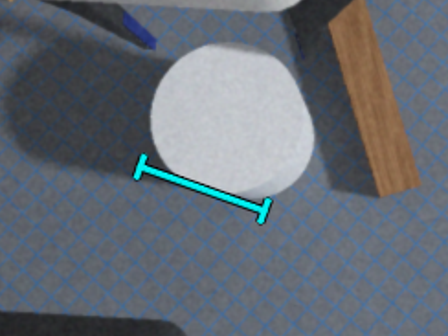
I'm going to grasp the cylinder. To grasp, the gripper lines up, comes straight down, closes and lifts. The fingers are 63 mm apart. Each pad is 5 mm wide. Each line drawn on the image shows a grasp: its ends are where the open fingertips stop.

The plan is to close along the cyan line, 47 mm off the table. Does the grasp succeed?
No
